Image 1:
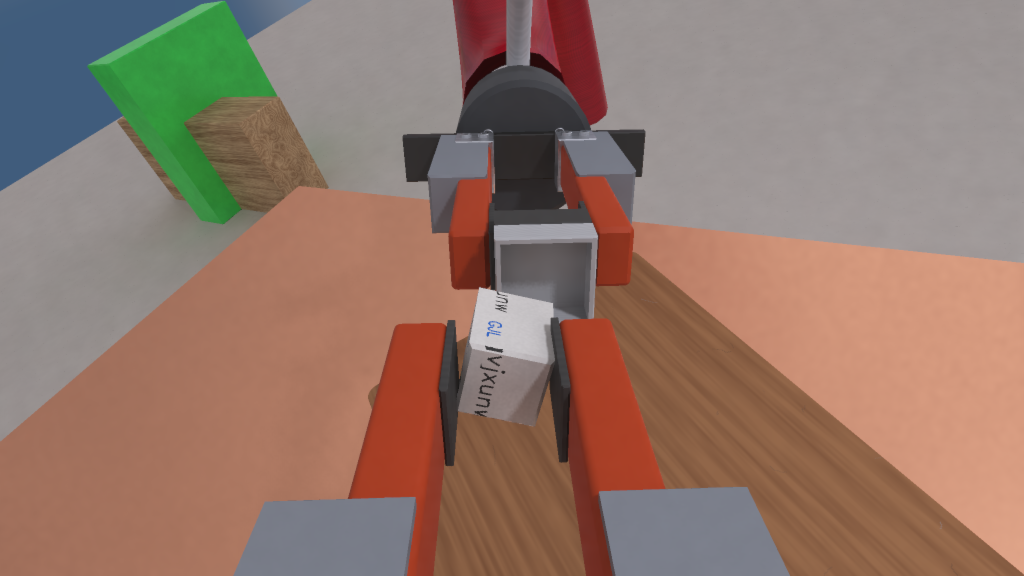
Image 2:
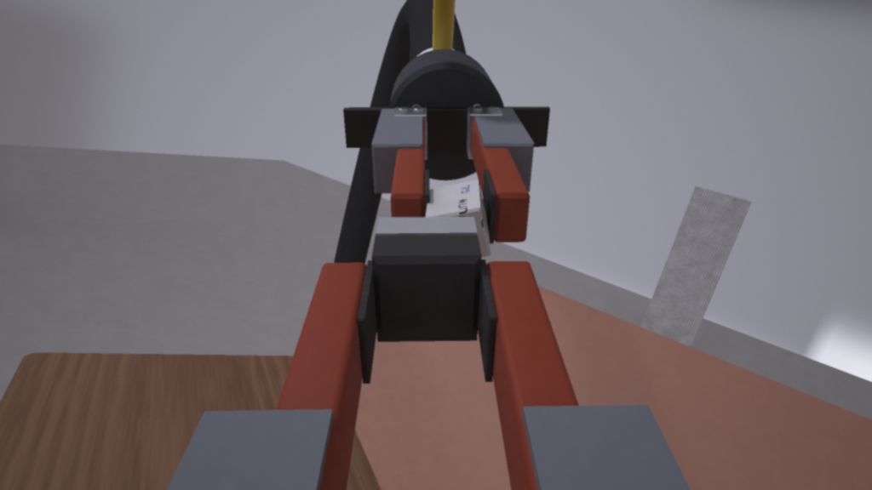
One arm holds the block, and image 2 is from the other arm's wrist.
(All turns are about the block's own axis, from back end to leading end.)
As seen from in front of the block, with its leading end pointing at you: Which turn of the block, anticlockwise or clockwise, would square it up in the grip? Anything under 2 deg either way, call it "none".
clockwise
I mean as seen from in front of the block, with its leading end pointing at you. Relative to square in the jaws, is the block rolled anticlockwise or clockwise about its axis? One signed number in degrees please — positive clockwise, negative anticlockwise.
-14
